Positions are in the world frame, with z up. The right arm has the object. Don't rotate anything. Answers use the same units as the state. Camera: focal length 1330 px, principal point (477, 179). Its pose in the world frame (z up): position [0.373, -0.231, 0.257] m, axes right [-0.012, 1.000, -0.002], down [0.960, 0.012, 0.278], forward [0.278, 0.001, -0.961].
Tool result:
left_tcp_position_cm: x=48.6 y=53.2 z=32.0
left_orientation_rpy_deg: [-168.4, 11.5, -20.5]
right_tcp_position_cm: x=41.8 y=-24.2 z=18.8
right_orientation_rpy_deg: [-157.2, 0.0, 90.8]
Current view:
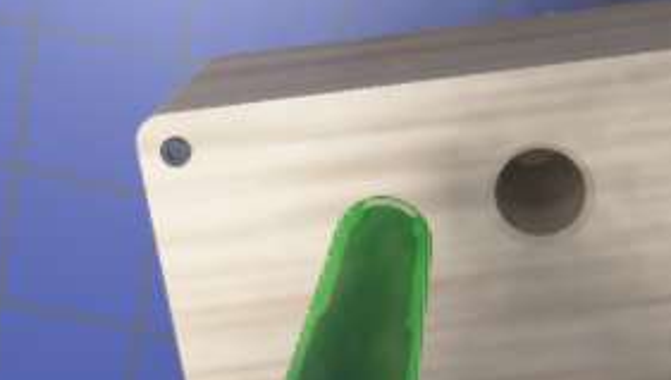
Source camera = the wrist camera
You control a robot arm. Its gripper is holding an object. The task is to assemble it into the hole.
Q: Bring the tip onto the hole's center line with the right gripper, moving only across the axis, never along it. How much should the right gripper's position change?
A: x=0.8 y=2.0 z=0.0
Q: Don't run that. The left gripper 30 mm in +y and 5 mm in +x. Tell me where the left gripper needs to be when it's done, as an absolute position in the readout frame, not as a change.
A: x=49.1 y=56.2 z=32.0
